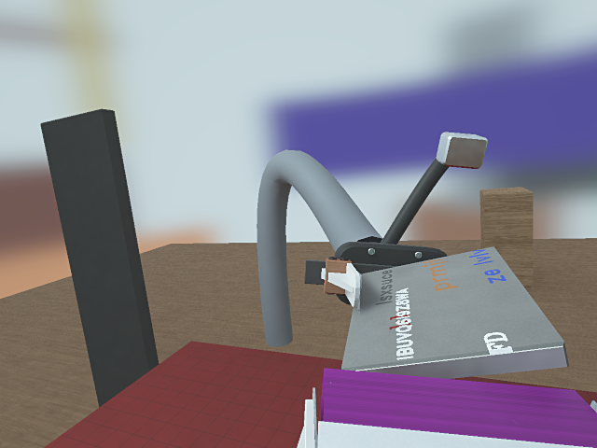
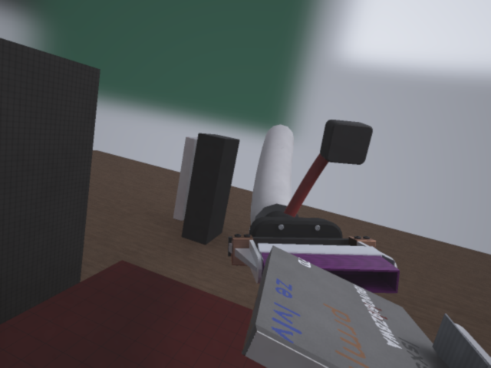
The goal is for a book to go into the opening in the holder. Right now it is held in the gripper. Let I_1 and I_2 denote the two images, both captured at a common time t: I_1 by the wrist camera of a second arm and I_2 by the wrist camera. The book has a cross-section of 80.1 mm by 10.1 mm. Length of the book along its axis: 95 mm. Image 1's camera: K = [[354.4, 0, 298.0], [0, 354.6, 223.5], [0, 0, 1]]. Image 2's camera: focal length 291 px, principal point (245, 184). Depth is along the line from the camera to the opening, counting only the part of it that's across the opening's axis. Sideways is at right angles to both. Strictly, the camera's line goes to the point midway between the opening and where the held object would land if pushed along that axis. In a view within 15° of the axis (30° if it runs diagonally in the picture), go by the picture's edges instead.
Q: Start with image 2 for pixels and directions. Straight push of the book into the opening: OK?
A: No. Swing the book's tail end 10 degrees right and 4 degrees toward the bottom of the picture, pivoting on its leading end. Roll it 22 degrees counterclockwise, as seen from its tail end. Move the book 0.35 cm right and 0.38 cm toward the bottom of the picture. Then slide it straight in.
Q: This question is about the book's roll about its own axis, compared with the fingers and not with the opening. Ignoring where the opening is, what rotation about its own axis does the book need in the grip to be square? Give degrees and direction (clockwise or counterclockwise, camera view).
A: 22° counterclockwise
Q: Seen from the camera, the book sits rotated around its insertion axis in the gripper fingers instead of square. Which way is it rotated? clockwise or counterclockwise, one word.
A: clockwise
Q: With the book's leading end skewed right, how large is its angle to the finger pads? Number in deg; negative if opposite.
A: 10
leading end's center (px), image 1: (445, 369)
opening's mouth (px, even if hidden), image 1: (443, 397)
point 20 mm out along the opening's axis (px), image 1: (427, 362)
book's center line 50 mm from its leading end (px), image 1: (432, 303)
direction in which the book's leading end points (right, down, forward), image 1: [-0.25, 0.29, -0.92]
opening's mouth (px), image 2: (331, 280)
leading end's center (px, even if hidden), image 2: (331, 282)
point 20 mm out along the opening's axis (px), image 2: (343, 296)
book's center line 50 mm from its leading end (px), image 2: (348, 326)
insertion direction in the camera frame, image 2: [-0.02, -0.12, 0.99]
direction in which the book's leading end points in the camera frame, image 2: [0.15, -0.04, 0.99]
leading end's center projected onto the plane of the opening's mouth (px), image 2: (326, 274)
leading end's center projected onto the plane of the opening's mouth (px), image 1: (455, 389)
